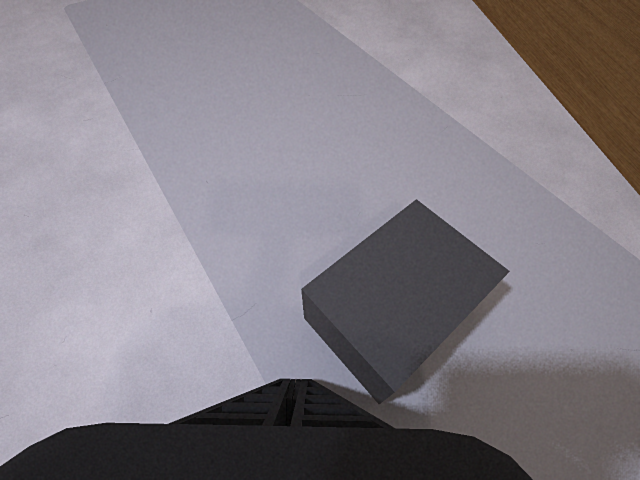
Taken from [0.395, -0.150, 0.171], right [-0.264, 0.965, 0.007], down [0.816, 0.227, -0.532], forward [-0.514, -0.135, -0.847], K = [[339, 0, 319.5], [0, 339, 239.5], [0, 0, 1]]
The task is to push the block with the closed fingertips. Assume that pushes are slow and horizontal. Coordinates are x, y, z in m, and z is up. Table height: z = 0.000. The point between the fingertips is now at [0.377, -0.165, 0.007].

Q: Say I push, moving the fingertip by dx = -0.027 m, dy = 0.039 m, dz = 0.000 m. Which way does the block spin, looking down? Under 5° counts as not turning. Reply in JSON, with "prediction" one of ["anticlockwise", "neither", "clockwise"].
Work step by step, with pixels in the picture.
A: The push goes from [295, 396] to [391, 359].
In the picture, it goes mostly right.
The center of mass is at [398, 296]. Projected to the push's height, it's at [393, 306].
The push's line passes below the center of mass.
Pushing right, below the center of mass, turns it counterclockwise.
Answer: {"prediction": "anticlockwise"}

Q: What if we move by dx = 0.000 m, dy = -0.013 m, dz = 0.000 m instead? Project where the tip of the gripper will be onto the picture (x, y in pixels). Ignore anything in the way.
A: [267, 387]

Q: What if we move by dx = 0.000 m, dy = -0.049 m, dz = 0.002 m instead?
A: [192, 364]

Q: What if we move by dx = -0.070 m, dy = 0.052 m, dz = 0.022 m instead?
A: [443, 267]

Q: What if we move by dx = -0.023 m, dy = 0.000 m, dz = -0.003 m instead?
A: [310, 347]
